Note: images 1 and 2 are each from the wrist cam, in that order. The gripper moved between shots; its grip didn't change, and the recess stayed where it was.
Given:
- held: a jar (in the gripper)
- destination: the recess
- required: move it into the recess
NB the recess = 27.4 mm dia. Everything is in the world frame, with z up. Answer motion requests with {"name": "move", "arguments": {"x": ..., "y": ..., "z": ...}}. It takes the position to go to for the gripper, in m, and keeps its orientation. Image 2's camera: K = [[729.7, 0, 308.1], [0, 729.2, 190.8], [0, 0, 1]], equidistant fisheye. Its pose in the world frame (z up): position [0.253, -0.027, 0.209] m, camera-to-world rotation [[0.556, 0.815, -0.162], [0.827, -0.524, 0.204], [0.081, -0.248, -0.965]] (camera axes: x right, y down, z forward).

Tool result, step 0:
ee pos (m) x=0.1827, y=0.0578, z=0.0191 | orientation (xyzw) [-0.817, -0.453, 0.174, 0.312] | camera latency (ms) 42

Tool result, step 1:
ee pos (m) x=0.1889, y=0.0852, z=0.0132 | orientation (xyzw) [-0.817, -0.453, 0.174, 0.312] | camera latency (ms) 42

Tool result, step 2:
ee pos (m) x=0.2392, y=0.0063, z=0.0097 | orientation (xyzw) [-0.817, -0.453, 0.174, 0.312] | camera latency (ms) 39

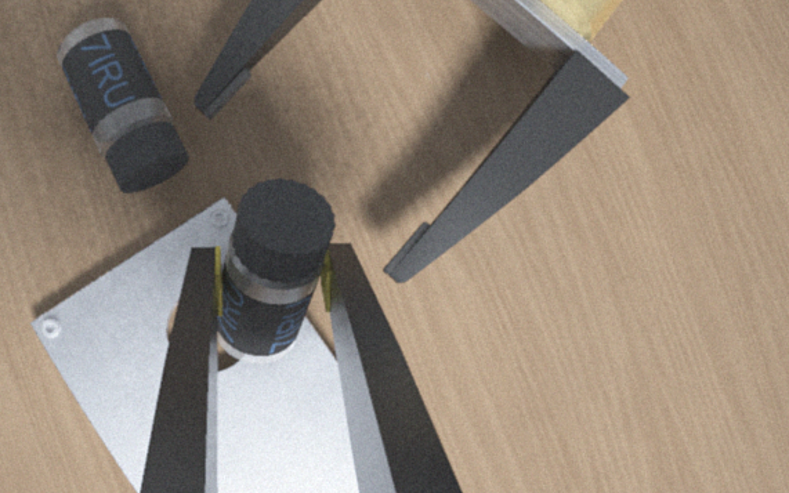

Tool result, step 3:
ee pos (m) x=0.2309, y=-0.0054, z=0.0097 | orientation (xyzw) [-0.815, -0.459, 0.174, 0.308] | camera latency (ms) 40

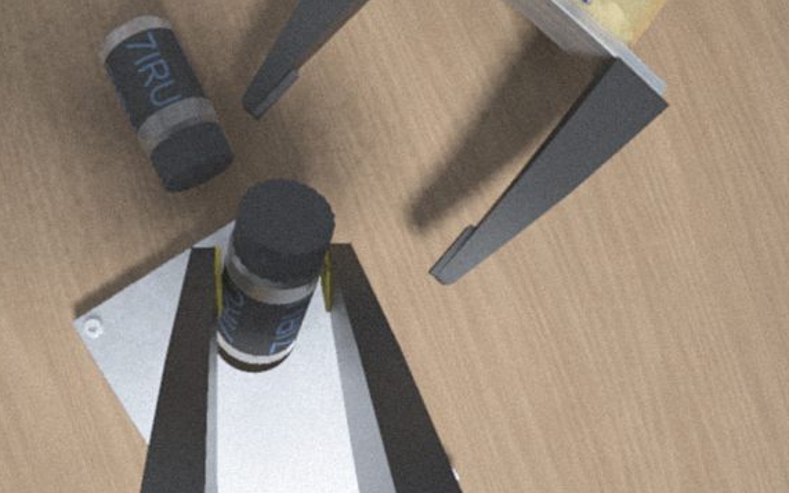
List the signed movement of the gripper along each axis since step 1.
x=0.0420, y=-0.0906, z=-0.0035

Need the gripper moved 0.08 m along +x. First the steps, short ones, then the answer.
Now at x=0.2309, y=-0.0054, z=0.0097
Move by x=0.0800, y=0.0000, z=0.0000
x: 0.2309 + 0.0800 = 0.3109
y: -0.0054 + 0.0000 = -0.0054
z: 0.0097 + 0.0000 = 0.0097
=> {"name": "move", "arguments": {"x": 0.3109, "y": -0.0054, "z": 0.0097}}

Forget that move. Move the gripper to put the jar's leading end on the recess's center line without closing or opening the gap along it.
{"name": "move", "arguments": {"x": 0.2307, "y": -0.0054, "z": 0.0097}}
